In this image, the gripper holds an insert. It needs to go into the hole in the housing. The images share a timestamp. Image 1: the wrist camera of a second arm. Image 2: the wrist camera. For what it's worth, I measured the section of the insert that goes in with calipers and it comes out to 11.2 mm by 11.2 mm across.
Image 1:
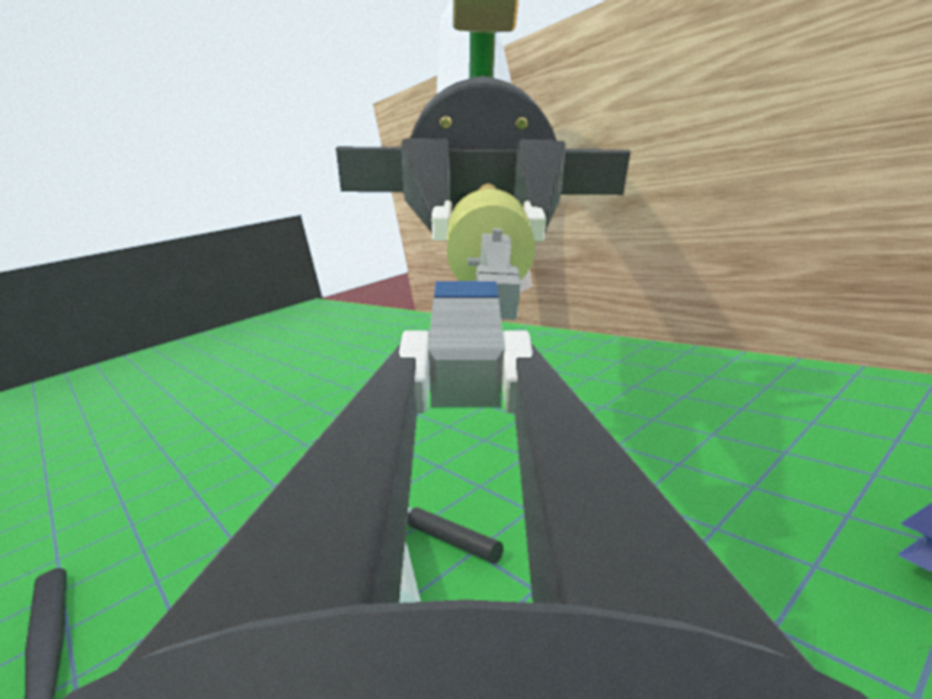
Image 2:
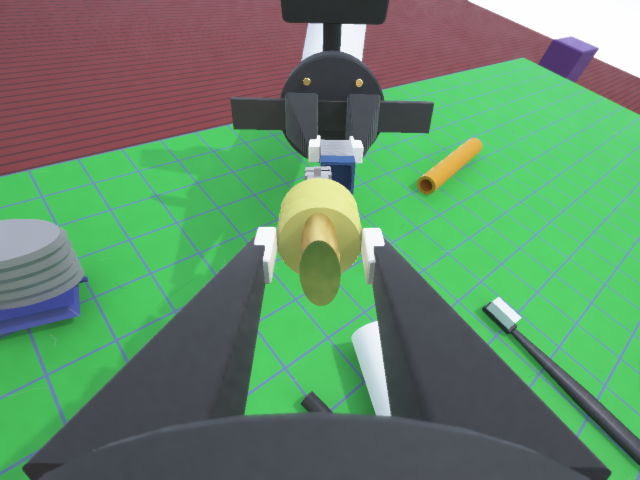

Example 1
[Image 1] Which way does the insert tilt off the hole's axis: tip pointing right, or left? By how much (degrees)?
1° right
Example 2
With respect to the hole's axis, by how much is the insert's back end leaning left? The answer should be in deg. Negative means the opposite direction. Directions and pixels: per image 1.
1
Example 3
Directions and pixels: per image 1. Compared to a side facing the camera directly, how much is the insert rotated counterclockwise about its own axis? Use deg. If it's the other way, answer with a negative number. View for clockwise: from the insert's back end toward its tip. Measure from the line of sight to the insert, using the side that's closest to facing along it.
12
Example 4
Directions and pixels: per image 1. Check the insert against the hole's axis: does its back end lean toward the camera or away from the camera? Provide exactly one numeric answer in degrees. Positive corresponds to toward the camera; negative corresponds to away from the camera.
0
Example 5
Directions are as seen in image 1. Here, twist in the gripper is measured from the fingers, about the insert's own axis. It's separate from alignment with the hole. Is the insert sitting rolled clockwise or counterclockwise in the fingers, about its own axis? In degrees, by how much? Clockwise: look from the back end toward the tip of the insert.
3° counterclockwise
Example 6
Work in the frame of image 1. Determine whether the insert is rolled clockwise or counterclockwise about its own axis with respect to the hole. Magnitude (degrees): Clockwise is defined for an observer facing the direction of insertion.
3° counterclockwise
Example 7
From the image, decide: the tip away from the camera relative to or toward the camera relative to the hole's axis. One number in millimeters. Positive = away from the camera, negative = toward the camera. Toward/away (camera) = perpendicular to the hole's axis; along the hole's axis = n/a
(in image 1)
0
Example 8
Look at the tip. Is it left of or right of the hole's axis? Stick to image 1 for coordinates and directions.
Right
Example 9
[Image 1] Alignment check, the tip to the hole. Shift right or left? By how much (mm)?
8 mm left
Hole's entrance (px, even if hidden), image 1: (465, 307)
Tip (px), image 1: (498, 301)
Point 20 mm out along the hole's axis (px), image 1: (465, 275)
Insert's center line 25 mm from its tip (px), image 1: (492, 263)
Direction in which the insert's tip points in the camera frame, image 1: [0.01, 0.54, -0.84]
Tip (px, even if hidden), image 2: (318, 178)
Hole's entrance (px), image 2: (337, 178)
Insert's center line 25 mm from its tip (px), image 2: (318, 204)
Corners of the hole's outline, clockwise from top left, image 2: (323, 164), (352, 165), (350, 192), (322, 191)
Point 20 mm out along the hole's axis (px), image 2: (339, 198)
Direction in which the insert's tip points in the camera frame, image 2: [-0.01, -0.54, 0.84]
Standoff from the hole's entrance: 2 mm
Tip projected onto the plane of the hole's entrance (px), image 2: (318, 176)
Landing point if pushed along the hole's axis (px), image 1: (498, 304)
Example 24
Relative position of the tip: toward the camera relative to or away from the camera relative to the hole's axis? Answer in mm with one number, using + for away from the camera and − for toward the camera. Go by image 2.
-1
